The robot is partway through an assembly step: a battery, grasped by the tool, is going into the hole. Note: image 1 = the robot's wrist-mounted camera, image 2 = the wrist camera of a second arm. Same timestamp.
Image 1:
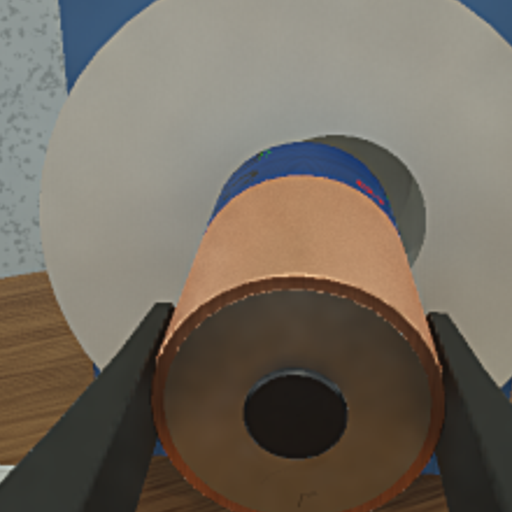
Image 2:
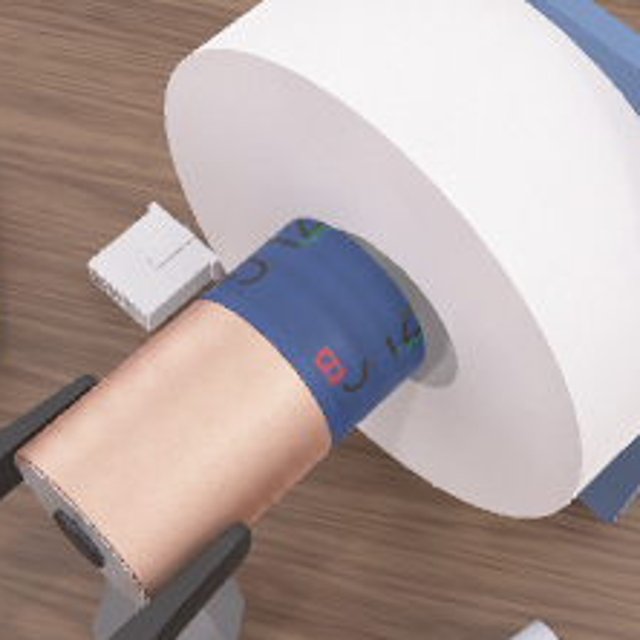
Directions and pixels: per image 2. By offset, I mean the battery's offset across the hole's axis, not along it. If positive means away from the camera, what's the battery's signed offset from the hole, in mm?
+2.5 mm

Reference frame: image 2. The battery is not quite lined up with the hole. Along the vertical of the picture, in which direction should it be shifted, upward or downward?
Downward

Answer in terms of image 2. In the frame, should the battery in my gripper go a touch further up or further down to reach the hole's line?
down

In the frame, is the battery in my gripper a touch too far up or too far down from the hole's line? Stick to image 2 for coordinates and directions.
up
